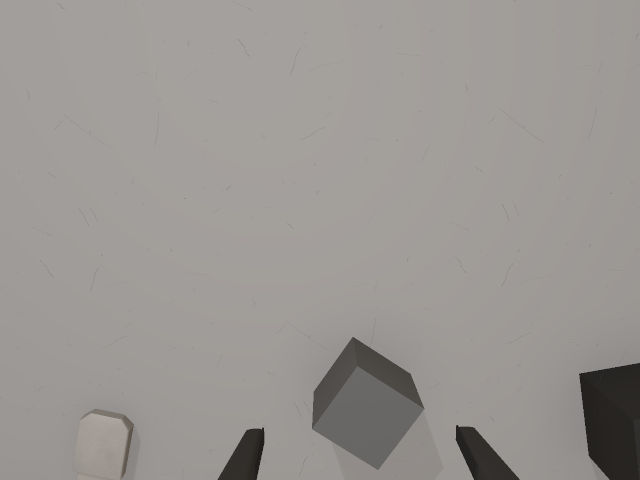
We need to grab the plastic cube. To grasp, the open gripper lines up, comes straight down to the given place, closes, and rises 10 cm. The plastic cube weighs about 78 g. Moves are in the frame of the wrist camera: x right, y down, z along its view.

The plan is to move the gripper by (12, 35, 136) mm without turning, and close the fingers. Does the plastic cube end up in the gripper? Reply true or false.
true

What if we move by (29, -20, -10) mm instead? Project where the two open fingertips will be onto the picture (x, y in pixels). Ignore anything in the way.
(354, 383) and (559, 380)

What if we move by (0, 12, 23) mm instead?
(271, 443) and (438, 441)

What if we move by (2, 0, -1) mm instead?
(269, 436) and (462, 434)

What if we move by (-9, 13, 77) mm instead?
(262, 398) and (392, 397)

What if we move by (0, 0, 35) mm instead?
(274, 399) and (431, 398)

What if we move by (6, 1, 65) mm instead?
(293, 380) and (430, 378)
